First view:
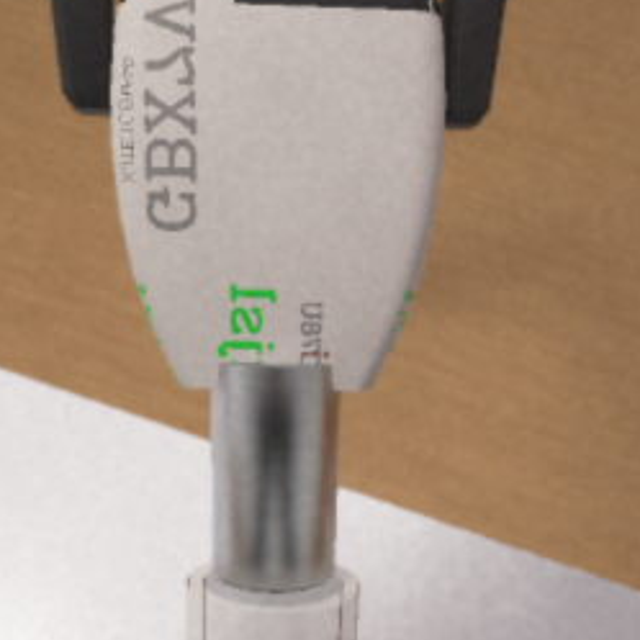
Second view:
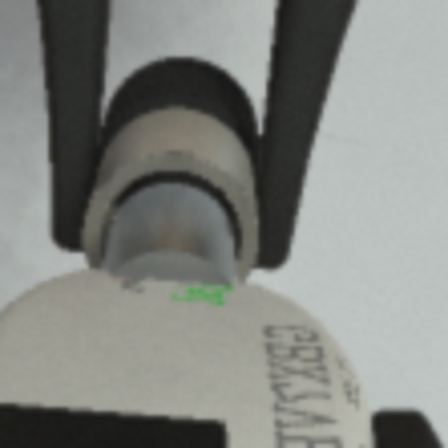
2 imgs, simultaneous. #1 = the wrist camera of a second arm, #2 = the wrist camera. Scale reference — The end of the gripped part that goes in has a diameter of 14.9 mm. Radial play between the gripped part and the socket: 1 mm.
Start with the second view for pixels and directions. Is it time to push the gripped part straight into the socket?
Yes. It's lined up and straight, so slide it straight in.
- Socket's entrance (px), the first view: (273, 581)
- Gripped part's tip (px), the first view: (273, 572)
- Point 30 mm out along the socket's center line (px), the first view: (280, 330)
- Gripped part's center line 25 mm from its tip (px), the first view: (276, 365)
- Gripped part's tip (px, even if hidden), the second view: (171, 242)
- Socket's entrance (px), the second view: (171, 239)
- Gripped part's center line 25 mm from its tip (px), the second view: (167, 318)
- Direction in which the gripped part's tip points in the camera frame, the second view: [-0.05, -0.22, 0.97]
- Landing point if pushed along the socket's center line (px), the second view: (171, 239)
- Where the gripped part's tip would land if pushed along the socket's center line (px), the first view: (273, 580)
